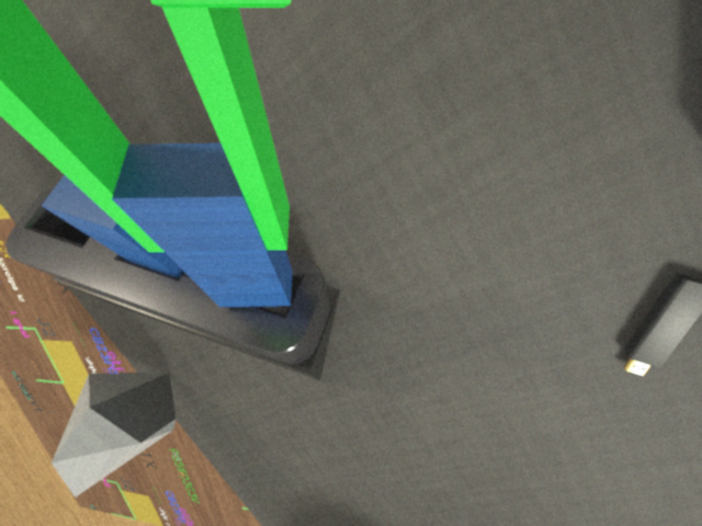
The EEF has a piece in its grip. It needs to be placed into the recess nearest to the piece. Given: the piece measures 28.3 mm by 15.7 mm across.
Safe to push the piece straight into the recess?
No. Swing the piece's back end 2 degrees left and 3 degrees down in the image, pivoting on its leading end. Twist it 21 degrees clockwise, as seen from its back end. Shift the piece 2.7 mm up in the image. Then guide it straight in.
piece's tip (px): [257, 288]
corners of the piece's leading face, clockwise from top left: [224, 271], [292, 270], [290, 305], [219, 307]
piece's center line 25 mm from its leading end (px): [240, 262]
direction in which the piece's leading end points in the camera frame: [-0.01, 0.43, 0.90]
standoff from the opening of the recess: 2.4 mm
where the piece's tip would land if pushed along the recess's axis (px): [258, 290]
